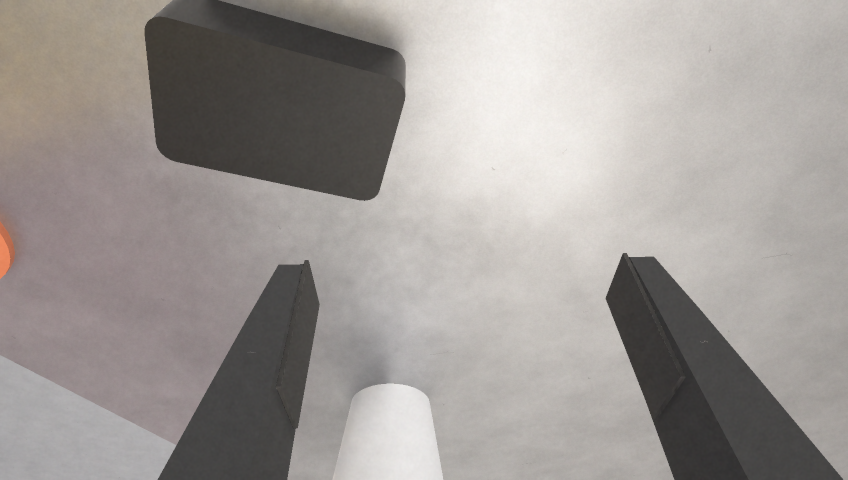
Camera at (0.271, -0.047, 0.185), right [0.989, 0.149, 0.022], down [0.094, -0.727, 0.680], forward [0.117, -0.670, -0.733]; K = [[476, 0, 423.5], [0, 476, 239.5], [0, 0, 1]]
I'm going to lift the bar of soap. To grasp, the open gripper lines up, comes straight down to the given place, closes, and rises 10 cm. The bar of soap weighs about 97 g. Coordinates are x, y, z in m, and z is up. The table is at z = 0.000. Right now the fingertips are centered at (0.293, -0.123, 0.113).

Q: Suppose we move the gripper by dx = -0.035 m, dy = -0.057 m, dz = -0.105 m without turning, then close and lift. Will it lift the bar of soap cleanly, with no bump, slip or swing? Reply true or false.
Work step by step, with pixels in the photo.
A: Open fingertips: (272, 187) and (418, 184)
Their height above the table: 0.008 m
Way in: clear.
The fingers overlap it by 0.018 m from their tips.
They meet a corner or a slope.
That's too steep for friction to hold.
Answer: false

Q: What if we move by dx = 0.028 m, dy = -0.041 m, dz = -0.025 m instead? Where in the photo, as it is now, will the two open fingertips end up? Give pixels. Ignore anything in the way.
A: (415, 316) and (619, 311)

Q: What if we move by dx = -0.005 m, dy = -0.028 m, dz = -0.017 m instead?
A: (305, 301) and (537, 296)
